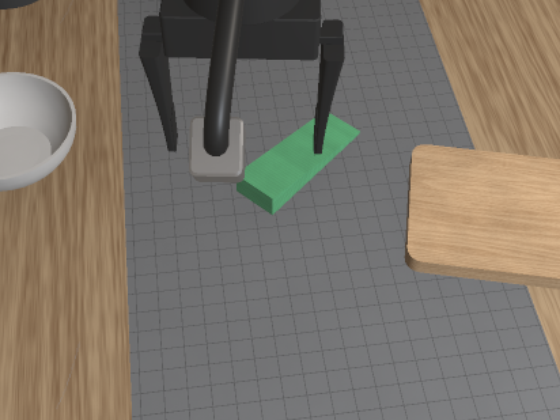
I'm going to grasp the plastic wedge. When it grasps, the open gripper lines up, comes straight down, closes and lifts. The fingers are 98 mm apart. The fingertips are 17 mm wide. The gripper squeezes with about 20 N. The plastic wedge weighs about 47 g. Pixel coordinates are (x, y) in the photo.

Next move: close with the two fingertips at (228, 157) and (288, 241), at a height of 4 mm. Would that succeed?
Yes
